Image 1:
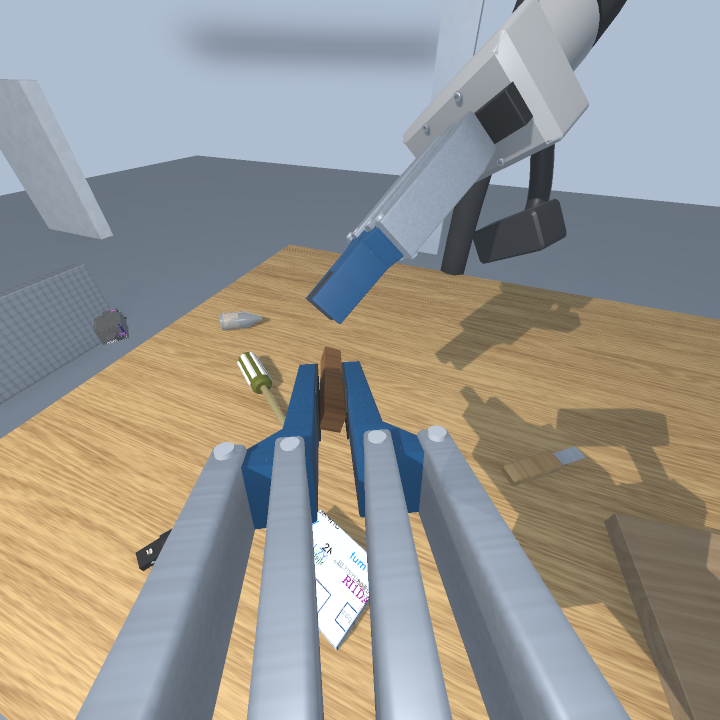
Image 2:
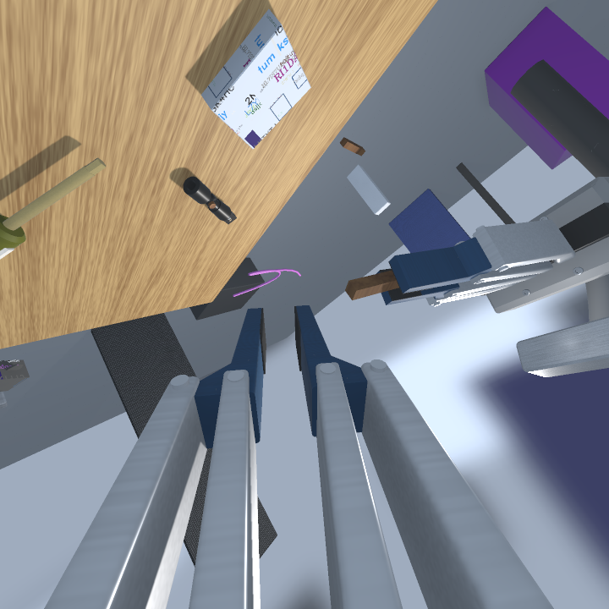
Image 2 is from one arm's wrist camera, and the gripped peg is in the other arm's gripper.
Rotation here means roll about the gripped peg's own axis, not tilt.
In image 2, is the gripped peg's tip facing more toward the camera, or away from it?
toward
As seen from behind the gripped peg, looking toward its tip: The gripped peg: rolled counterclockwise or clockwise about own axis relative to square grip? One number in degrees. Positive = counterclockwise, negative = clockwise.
-18
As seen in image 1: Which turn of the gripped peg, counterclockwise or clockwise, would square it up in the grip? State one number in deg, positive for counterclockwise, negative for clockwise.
18
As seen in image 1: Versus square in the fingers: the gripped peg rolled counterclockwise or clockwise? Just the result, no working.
clockwise
